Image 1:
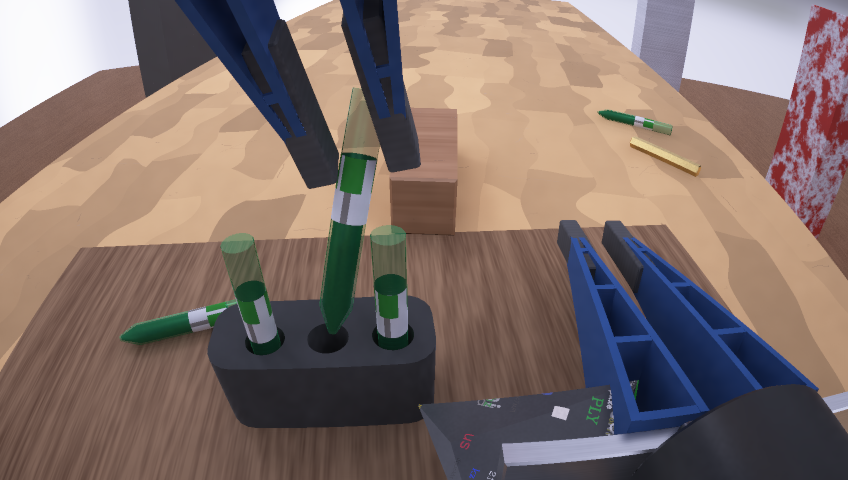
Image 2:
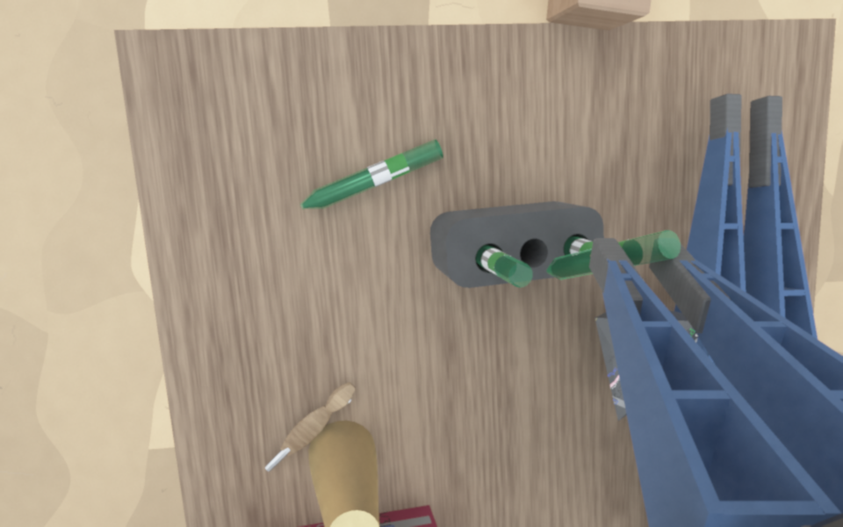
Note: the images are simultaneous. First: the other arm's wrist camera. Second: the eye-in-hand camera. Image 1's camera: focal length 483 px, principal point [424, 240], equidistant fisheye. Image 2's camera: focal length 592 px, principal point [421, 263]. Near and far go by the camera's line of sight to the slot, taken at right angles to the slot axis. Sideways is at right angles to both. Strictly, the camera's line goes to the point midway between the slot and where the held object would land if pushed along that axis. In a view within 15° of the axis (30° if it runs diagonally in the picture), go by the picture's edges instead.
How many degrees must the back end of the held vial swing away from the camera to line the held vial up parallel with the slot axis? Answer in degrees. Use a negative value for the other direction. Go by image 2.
-3
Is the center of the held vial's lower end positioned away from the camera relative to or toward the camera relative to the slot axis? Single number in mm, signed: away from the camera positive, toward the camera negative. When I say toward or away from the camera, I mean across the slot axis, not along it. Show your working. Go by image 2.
Image 2: tip at [548, 270], slot at [533, 253]
Image 1: tip at [332, 332], slot at [327, 337]
Let g be the gap along the axis, d the offset away from image 2's camera, and s the offset downward in image 2
s ≈ 4.2 mm
In image 2 it looks 8.5 mm out along the axis: 0.41 g + 0.91 d - 0.02 s = 8.5
In image 1 it looks 1.3 mm out along the axis: 0.7 g - 0.46 d - 0.56 s = 1.3
Solving: g = 8.8 mm, d = 5.5 mm
=> 5.5
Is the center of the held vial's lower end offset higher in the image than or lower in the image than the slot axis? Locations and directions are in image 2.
Lower
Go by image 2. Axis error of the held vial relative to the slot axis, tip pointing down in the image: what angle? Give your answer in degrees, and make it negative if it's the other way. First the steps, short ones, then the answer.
Tip at [548, 270]
50 mm back along its center line: [633, 252]
If it were straight, that would be at [609, 299]
The difference has a component of 53.4 px up in the image
At about 3.0 px/mm, that's 53.4 / 3.0 = 17.8 mm
Its back end leans asin(17.8 / 50) = 21° that way, so its tip points down in the image
=> 21
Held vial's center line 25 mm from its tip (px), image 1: [344, 248]
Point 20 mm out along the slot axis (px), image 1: [318, 287]
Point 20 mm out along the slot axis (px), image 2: [553, 261]
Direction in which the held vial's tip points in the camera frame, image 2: [-0.38, 0.14, 0.92]
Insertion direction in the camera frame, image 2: [-0.20, -0.18, 0.96]
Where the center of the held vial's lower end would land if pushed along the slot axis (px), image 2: [540, 267]
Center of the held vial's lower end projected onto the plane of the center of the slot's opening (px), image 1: [336, 353]
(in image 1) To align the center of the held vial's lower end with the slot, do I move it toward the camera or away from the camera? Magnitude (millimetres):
6.8 mm away
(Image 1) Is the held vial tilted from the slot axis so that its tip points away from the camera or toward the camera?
Toward
